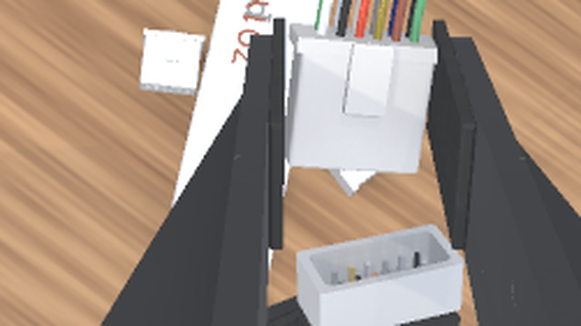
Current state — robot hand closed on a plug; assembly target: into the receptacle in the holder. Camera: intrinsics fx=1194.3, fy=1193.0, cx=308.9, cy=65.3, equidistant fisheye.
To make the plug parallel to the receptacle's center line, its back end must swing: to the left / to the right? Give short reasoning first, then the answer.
Leading end at (348, 161)
10 mm back along its center line: (358, 91)
If it were straight, that would be at (348, 96)
The difference has a component of 9.8 px to the right
At about 7.47 px/mm, that's 9.8 / 7.47 = 1.3 mm
Its back end leans asin(1.3 / 10) = 7° that way, so its leading end points to the left
So: Left

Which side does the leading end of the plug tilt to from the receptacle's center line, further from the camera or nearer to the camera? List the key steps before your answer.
If it were straight, the plug would be seen about 61° from end-on
It's seen about 71° from end-on
Its back end leans 71 - 61 = 10° further from the camera, so its leading end points nearer to the camera
So: Nearer

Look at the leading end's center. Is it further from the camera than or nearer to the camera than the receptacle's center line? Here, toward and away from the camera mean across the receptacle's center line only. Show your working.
Leading end at (348, 161), receptacle at (379, 257)
Gap along the axis ≈ 13.6 mm
Pushed straight in, it lands at (348, 244)
Its miss has a component of 13.1 px further from the camera
Scale that way ≈ 3.91 px/mm
Offset = 13.1 / 3.91 = 3.4 mm
So: Further

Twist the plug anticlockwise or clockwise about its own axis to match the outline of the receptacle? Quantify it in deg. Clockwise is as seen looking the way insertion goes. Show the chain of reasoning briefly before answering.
Across its leading end, its midline runs from (284, 157) to (411, 165)
Matched to the receptacle, that would run from (286, 161) to (408, 161)
So it's rolled about 11° clockwise
So: 11 deg anticlockwise

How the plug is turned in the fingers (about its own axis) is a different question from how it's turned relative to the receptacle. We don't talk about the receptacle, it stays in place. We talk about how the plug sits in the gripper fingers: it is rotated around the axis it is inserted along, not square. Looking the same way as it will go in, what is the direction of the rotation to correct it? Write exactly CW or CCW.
CW

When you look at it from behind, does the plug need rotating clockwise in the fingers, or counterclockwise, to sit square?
clockwise

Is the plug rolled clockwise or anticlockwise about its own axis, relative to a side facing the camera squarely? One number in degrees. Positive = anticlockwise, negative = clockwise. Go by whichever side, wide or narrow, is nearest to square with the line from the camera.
13

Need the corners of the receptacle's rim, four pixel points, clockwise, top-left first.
(307, 255), (429, 230), (452, 259), (326, 287)

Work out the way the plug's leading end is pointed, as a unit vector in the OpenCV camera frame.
[-0.12, 0.96, 0.25]

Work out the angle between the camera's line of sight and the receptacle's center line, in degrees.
56
